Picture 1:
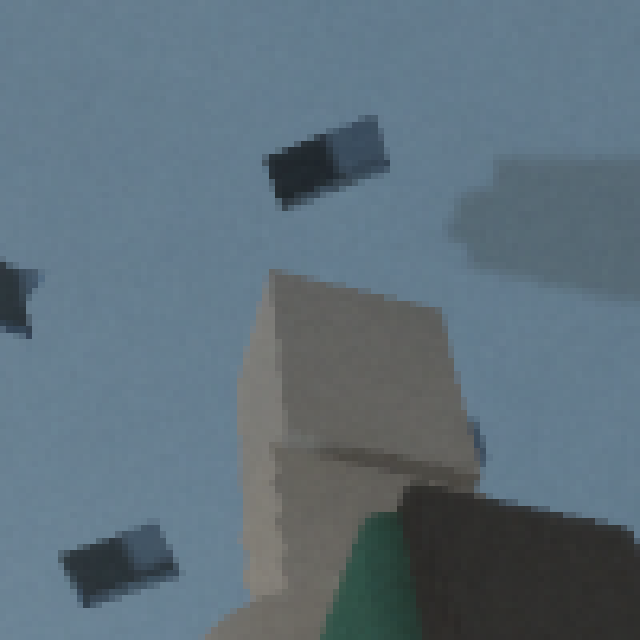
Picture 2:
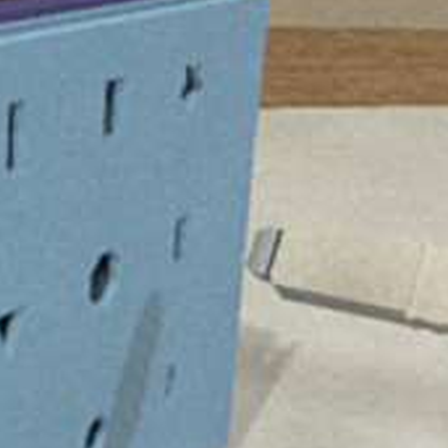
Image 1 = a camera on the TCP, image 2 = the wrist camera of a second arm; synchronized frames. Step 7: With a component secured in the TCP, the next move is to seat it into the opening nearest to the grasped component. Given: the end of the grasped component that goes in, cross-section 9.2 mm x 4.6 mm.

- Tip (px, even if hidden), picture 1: [331, 311]
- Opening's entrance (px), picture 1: [327, 163]
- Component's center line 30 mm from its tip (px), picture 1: [359, 502]
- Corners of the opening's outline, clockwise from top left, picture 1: [262, 157], [374, 114], [392, 169], [282, 211]
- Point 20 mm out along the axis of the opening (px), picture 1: [347, 271]
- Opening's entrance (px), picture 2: [180, 240]
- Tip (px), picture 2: [253, 251]
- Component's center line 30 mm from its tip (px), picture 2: [408, 283]
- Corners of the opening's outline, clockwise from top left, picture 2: [176, 219], [188, 213], [184, 260], [173, 266]
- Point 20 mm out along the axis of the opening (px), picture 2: [275, 261]
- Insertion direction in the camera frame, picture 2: [-0.90, -0.21, 0.38]
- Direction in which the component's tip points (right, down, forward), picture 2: [-0.92, -0.20, 0.34]
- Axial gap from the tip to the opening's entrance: 17 mm
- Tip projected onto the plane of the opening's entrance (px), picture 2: [172, 233]
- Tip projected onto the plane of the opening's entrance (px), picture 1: [316, 218]
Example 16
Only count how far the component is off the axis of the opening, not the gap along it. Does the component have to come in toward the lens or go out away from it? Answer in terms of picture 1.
in
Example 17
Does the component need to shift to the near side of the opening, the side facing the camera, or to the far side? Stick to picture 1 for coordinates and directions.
near
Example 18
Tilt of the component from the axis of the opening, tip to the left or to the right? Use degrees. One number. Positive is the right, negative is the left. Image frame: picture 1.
0
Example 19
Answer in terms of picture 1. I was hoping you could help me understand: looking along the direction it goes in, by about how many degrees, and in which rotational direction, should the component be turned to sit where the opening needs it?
35° counterclockwise
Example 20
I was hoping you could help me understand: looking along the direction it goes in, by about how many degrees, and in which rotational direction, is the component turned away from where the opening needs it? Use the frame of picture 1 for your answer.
35° clockwise
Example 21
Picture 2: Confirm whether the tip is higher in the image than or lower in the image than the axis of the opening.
Higher
